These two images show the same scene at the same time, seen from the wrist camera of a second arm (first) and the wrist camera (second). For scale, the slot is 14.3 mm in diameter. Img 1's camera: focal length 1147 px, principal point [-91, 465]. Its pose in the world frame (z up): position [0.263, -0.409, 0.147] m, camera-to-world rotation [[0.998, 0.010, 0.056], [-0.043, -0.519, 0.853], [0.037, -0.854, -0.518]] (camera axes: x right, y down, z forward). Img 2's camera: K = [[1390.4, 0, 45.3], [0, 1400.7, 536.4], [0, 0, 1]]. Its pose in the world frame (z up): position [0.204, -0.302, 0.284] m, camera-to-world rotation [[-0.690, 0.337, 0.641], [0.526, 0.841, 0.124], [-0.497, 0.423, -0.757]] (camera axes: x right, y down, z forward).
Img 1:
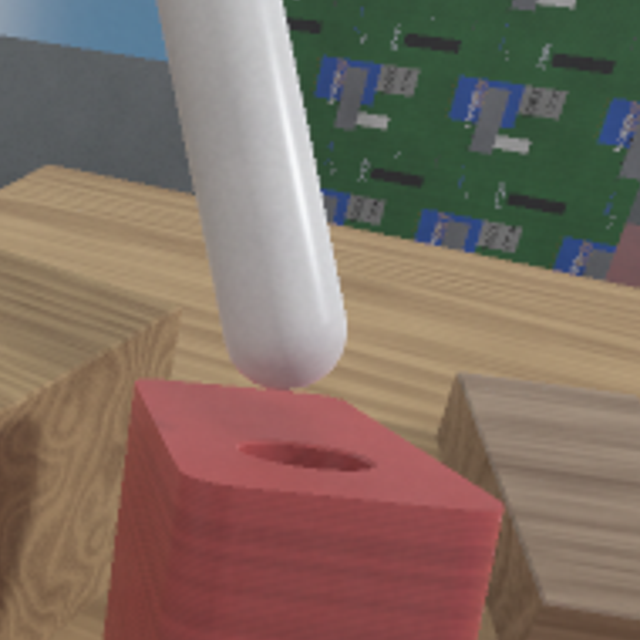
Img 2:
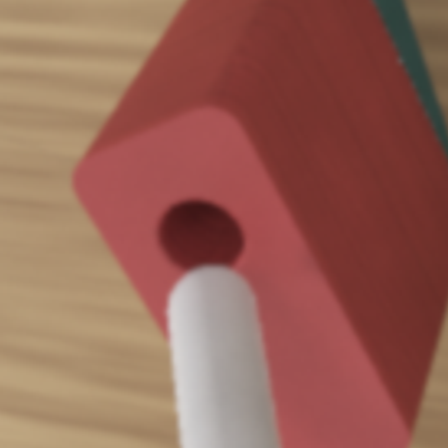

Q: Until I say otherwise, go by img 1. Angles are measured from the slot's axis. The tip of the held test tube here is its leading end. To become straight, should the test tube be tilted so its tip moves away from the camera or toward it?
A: It should be tilted so its tip moves away from the camera.

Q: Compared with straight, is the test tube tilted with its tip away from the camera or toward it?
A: It's tilted with its tip toward the camera.

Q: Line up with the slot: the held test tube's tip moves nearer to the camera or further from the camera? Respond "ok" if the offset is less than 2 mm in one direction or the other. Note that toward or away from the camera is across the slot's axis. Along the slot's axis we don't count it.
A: Nearer

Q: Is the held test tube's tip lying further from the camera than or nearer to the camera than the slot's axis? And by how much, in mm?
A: Further, 4.4 mm

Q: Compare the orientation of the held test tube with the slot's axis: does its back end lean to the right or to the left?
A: Left

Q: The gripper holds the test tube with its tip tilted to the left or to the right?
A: The tip is tilted to the right.

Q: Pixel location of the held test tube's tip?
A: [295, 388]

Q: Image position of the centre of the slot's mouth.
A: [304, 454]

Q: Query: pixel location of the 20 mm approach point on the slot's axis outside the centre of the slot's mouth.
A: [333, 274]

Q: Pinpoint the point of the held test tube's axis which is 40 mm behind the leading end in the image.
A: [227, 46]

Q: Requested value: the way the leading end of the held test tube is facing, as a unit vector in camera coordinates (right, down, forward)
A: [0.20, 0.98, 0.00]

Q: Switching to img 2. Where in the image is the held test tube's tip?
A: [208, 285]

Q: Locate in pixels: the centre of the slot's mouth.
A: [200, 240]

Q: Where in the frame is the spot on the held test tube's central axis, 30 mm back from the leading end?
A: [226, 409]

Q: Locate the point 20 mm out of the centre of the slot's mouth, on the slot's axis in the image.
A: [164, 312]

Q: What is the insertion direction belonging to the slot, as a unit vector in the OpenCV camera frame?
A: [0.35, -0.68, 0.65]

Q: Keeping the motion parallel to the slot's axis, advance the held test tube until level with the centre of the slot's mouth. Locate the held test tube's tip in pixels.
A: [220, 262]

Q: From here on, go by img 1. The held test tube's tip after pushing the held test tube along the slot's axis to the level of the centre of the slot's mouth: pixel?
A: [287, 445]
